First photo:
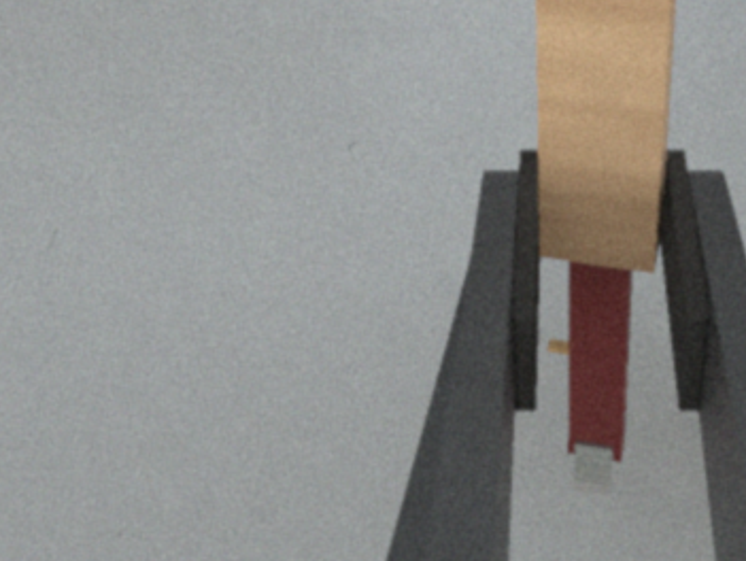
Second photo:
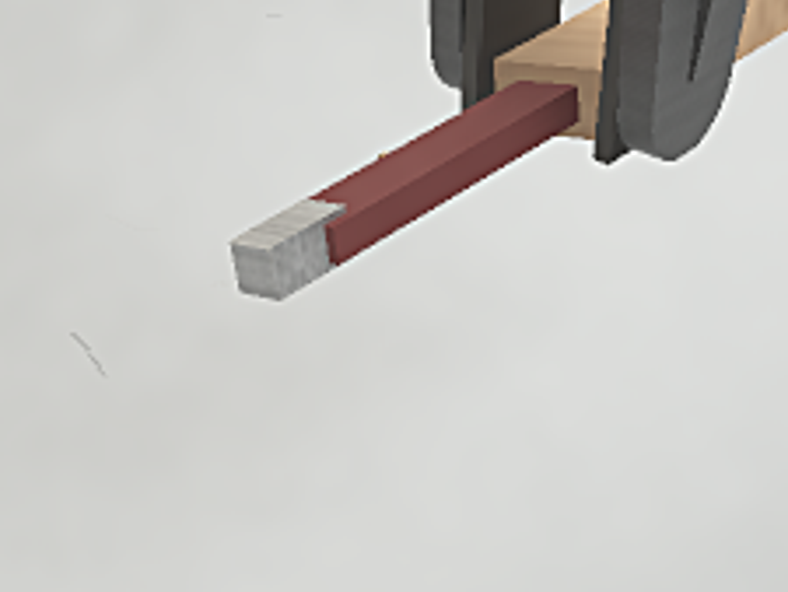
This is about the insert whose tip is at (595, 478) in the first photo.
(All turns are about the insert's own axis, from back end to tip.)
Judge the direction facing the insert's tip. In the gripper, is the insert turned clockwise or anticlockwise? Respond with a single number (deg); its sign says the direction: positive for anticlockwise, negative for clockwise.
11
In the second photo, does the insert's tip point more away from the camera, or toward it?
toward
